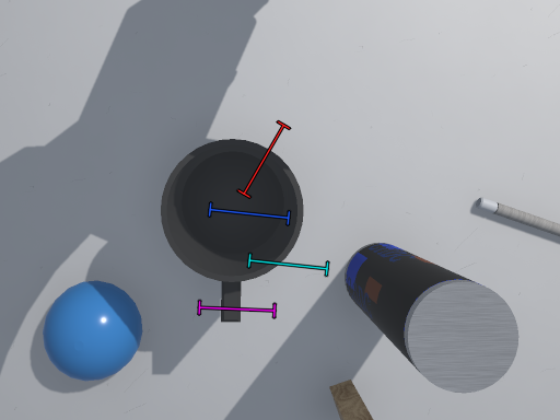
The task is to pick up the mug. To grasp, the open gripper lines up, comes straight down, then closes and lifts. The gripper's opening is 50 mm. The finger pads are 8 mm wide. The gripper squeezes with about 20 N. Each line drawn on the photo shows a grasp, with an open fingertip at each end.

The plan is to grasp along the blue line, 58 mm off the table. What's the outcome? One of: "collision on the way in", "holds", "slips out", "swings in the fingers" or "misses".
collision on the way in
